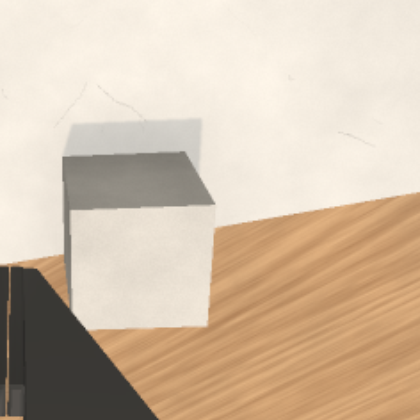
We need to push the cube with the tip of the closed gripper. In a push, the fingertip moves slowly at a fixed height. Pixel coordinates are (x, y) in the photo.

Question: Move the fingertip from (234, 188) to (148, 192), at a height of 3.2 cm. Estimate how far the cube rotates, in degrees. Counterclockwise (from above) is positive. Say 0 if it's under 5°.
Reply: 33
